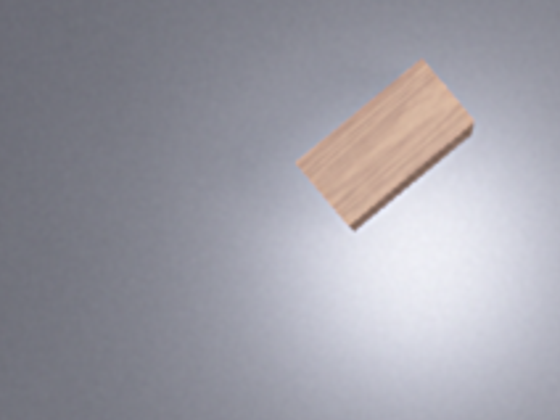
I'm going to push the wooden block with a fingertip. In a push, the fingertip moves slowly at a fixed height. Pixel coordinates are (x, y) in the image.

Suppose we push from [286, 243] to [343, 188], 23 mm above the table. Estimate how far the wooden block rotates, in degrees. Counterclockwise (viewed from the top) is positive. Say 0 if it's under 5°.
0
